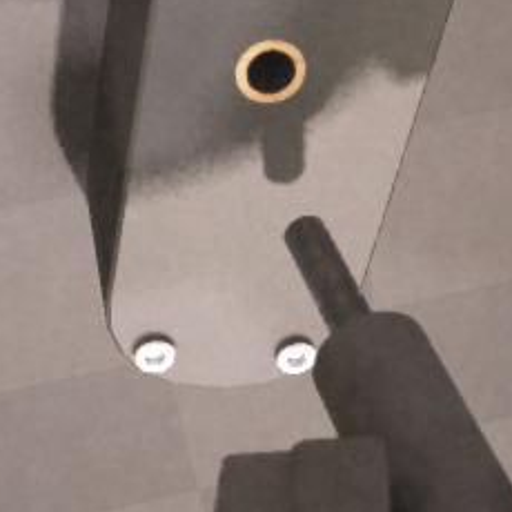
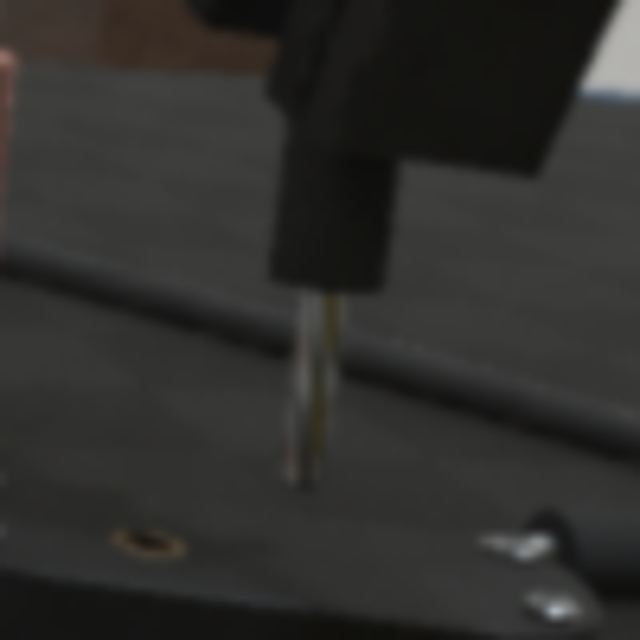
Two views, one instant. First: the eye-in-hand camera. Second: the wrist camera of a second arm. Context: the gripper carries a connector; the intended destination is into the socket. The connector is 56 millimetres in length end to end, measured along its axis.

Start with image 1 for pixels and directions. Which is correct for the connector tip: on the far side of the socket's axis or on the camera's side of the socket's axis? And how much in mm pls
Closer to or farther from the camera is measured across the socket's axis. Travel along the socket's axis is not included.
far side, 13.2 mm
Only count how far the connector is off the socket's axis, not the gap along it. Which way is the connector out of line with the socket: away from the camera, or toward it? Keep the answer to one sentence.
It is out of line away from the camera.
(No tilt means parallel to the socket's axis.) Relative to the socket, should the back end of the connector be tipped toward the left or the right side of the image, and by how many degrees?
Toward the left side, 5 degrees
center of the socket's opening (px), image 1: [270, 72]
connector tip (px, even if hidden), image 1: [303, 229]
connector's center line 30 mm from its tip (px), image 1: [423, 463]
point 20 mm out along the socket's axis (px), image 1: [322, 210]
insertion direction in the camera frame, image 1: [-0.24, -0.67, 0.70]
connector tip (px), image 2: [300, 485]
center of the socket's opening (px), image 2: [148, 543]
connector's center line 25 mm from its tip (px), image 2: [335, 203]
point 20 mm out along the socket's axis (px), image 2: [184, 323]
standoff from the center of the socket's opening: 5.6 mm
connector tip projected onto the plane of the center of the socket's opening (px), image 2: [289, 545]
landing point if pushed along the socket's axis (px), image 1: [290, 193]
